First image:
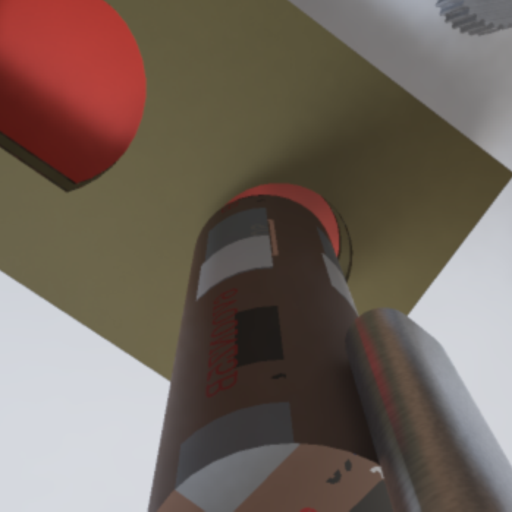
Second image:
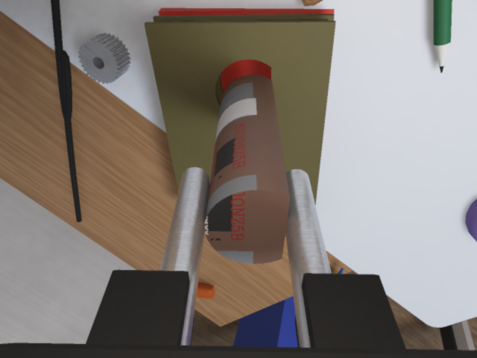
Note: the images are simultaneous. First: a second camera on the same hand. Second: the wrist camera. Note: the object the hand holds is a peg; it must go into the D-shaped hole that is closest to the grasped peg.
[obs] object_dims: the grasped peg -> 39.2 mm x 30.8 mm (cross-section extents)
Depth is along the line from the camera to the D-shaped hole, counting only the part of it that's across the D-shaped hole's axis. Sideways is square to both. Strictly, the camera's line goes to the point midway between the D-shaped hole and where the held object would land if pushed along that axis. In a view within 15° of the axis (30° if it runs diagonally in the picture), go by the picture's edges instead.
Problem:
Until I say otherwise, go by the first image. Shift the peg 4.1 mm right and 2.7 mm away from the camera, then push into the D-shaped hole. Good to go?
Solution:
No. Swing the peg's back end 7° right and 4° towards the camera, pivoting on its tip. Turn it 4° counterclockwise, as seen from its back end. Then make that move, and guide it straight in.
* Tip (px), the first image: (263, 261)
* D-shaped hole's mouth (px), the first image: (277, 258)
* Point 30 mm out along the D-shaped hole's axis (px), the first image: (293, 289)
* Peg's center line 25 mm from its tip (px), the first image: (266, 300)
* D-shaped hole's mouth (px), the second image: (249, 94)
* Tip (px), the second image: (252, 105)
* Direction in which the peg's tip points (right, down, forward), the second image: [0.01, -0.61, 0.79]
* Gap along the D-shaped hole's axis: 6.6 mm
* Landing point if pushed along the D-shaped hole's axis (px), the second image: (253, 100)
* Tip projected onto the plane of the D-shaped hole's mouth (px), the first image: (261, 255)

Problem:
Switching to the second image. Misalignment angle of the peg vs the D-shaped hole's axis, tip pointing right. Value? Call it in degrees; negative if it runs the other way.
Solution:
-8

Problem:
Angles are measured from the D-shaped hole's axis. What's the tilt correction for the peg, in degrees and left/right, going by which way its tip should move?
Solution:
8° right
